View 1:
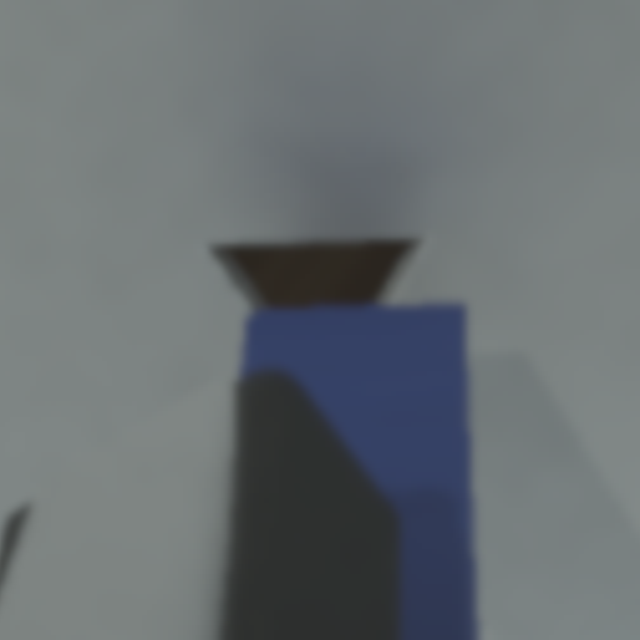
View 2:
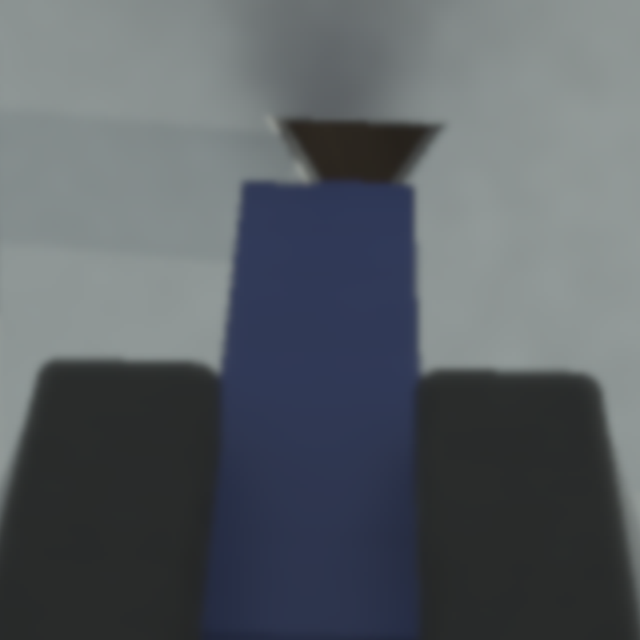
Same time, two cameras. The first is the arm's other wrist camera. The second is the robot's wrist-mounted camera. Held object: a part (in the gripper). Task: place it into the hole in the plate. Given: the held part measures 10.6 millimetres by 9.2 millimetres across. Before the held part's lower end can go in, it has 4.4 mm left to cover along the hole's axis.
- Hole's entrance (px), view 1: (318, 301)
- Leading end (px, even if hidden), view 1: (360, 358)
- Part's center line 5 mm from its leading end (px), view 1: (358, 414)
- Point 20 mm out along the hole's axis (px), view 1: (303, 535)
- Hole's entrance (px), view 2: (356, 167)
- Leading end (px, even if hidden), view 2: (327, 223)
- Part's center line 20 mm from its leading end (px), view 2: (319, 423)
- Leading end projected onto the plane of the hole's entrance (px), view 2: (329, 186)
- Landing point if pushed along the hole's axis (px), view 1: (361, 313)
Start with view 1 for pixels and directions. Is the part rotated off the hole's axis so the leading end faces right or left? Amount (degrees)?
0°
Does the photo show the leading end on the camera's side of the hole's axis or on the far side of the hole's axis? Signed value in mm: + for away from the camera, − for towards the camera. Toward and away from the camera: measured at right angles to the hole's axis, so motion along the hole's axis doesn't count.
1
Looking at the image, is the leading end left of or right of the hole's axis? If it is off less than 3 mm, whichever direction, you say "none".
none
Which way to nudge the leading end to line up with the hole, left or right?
Left
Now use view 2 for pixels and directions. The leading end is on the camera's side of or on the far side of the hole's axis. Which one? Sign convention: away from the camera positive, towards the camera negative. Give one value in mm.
1
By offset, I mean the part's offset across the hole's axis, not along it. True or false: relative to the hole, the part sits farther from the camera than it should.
True
